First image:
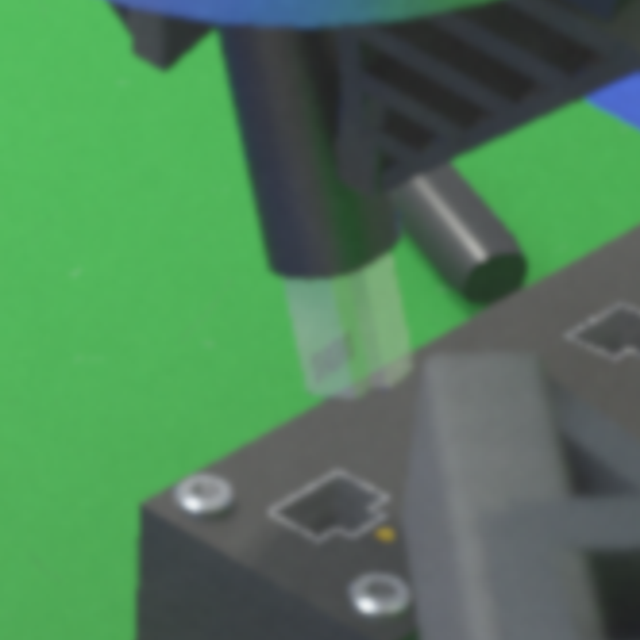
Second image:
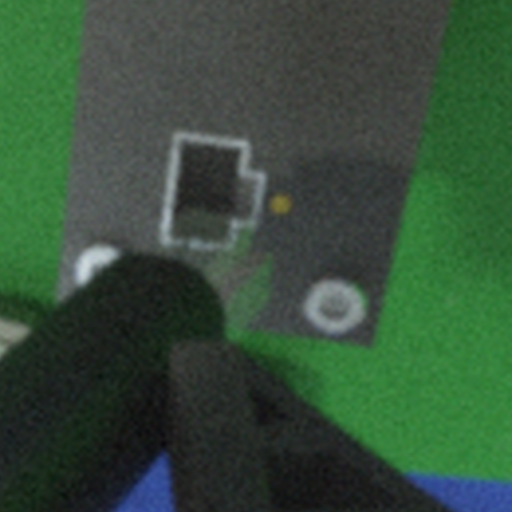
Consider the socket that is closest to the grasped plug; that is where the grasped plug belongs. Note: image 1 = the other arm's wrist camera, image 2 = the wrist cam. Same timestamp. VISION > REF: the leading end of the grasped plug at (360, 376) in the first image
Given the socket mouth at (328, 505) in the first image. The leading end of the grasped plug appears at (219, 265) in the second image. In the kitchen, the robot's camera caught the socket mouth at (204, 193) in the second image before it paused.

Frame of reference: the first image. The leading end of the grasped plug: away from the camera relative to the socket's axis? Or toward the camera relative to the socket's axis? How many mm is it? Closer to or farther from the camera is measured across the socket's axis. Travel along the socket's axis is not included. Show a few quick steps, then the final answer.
The first image: leading end at (360, 376), socket at (328, 505)
The second image: leading end at (219, 265), socket at (204, 193)
Let g be the gap along the axis, d the offset away from the first image's camera, and s the offset to the right in the first image
s ≈ 2.3 mm
In the first image it looks 15.0 mm out along the axis: 0.82 g + 0.57 d = 15.0
In the second image it looks 6.8 mm out along the axis: 0.35 g - 0.71 d - 0.61 s = 6.8
Solving: g = 19.6 mm, d = -1.9 mm
=> 1.9 mm toward
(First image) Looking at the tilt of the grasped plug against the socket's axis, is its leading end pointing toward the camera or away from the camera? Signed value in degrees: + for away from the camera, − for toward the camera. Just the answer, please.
-8
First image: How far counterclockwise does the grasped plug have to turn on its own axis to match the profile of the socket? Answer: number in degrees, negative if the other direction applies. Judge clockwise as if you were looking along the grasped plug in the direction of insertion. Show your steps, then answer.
Across its leading end, its midline runs from (329, 373) to (392, 379)
Matched to the socket, that would run from (331, 372) to (390, 381)
So it's rolled about 6° counterclockwise
=> -6
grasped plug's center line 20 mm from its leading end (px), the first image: (327, 214)
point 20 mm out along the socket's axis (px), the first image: (341, 363)
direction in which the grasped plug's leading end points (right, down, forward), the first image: [0.23, 0.91, 0.34]
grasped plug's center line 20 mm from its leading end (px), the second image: (136, 351)
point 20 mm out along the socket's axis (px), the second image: (189, 262)
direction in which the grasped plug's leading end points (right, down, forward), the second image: [0.49, -0.42, 0.76]
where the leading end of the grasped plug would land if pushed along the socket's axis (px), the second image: (230, 197)
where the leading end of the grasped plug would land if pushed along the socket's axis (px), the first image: (347, 515)
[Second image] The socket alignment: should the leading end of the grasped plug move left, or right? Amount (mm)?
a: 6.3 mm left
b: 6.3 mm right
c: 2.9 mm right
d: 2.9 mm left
d
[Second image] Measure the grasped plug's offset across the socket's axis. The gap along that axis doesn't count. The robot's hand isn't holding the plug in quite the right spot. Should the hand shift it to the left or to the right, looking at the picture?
It should shift it to the left.
